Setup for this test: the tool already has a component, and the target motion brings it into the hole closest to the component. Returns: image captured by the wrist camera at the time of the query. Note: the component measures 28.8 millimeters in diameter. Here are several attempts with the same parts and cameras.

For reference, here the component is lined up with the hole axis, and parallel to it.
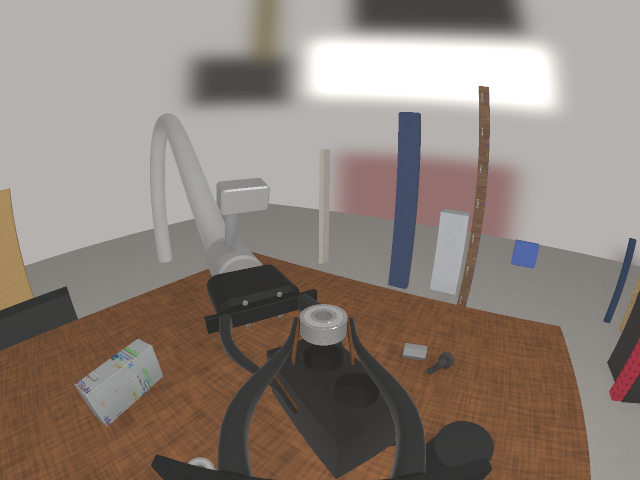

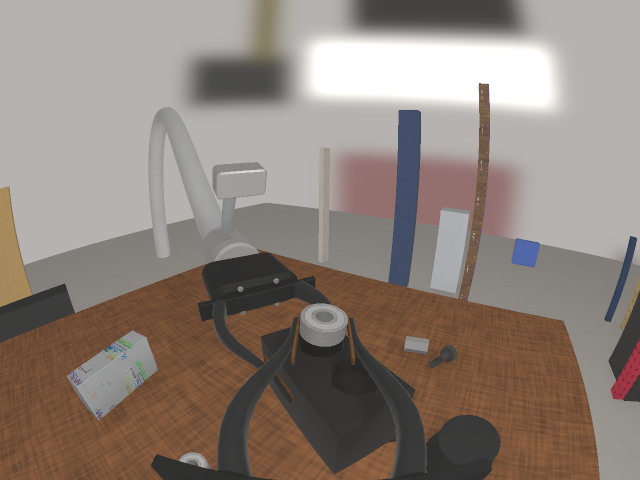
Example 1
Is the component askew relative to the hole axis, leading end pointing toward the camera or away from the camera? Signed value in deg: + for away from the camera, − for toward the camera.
4
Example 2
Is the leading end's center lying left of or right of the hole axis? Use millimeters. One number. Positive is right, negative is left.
0.9
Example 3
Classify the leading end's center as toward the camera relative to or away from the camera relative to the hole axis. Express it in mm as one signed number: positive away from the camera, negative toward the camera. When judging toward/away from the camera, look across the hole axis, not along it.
3.8
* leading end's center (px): (322, 331)
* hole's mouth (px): (320, 342)
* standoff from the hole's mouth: 5.8 mm

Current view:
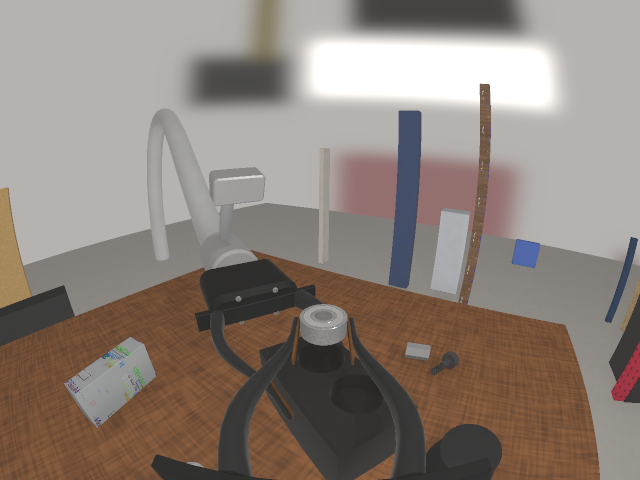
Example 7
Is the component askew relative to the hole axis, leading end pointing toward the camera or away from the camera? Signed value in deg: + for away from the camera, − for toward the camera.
0
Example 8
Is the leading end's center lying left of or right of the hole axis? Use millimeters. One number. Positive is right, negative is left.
1.3
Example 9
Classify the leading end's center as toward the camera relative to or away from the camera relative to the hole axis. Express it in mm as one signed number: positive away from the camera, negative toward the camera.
12.2
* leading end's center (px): (323, 331)
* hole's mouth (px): (321, 356)
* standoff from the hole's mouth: 10.7 mm

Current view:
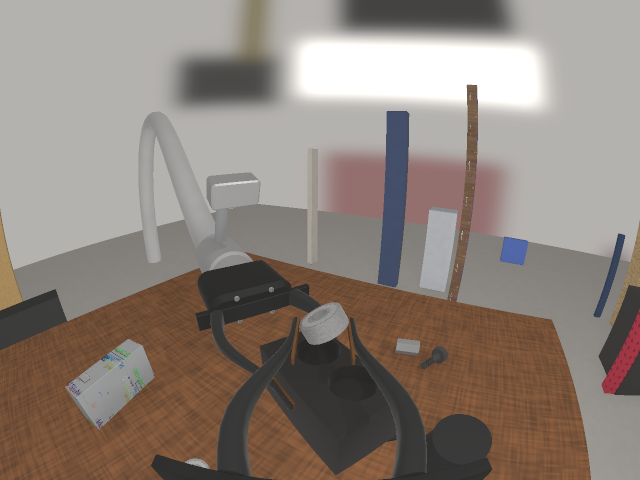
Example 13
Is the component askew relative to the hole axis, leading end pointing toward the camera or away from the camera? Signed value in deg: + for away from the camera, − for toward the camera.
-9
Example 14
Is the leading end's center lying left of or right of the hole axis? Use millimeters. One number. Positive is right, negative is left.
6.2
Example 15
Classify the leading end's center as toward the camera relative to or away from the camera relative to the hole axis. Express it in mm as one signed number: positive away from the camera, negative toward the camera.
-0.6
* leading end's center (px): (327, 330)
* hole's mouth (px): (318, 350)
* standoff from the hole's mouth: 17.0 mm

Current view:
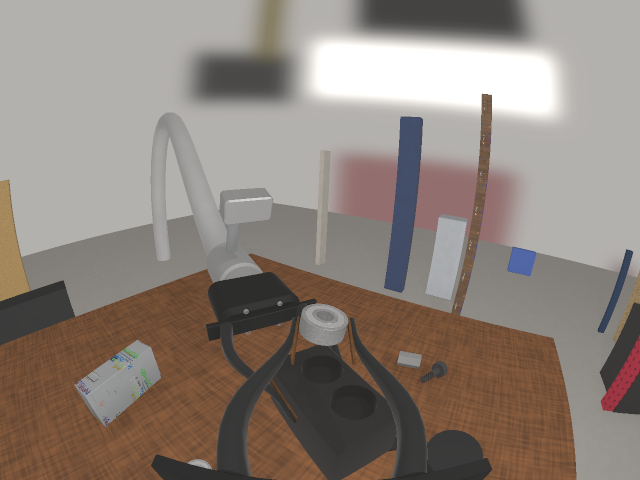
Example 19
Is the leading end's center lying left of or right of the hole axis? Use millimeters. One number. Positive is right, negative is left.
-1.8
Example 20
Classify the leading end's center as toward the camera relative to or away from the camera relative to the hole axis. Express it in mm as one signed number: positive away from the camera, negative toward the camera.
-1.0
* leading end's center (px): (321, 331)
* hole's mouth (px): (322, 368)
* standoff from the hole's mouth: 33.6 mm

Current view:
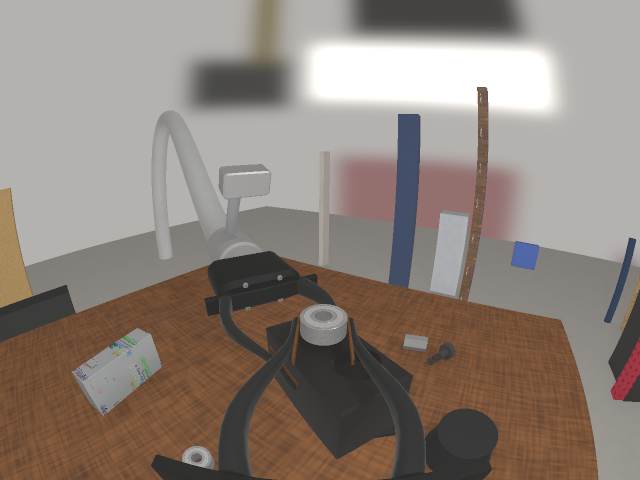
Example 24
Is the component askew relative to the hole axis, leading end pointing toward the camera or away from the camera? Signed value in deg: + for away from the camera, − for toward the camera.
2
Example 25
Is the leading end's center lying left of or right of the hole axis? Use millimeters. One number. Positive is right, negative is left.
0.0
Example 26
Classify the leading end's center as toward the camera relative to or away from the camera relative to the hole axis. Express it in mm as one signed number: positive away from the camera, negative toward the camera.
-7.1
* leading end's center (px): (323, 331)
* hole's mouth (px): (323, 332)
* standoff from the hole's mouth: 6.3 mm

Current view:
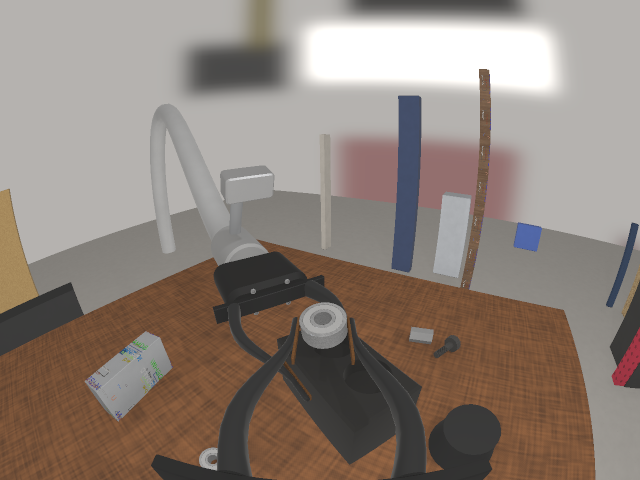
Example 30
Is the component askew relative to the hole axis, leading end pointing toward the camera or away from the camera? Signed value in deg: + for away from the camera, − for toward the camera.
10
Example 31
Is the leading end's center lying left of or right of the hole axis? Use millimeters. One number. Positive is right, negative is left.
-6.0
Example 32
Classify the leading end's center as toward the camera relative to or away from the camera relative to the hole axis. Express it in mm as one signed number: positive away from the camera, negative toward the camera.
-3.7
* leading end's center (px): (324, 330)
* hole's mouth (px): (333, 343)
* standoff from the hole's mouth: 13.9 mm

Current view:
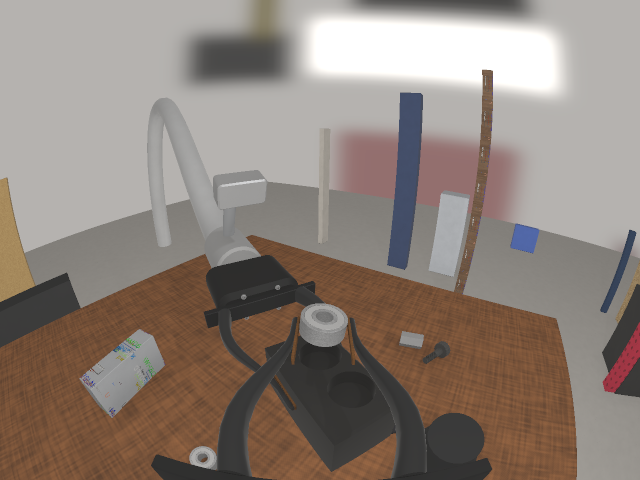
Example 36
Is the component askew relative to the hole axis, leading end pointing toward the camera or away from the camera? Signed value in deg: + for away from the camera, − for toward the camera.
0
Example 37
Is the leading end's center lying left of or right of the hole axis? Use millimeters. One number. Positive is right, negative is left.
1.1
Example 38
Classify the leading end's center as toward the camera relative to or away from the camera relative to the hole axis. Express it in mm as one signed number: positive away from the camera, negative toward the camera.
-2.3
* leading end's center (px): (322, 331)
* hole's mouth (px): (320, 354)
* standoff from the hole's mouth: 23.5 mm
